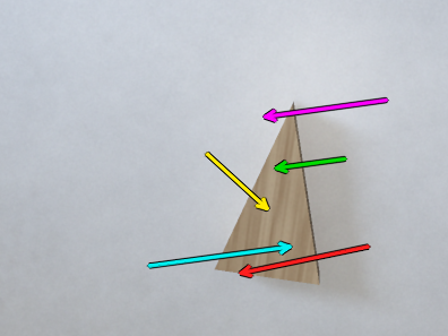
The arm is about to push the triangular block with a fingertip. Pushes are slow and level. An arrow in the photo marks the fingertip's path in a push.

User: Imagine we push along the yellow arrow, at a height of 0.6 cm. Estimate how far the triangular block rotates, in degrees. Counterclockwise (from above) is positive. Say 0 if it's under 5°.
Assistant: 0
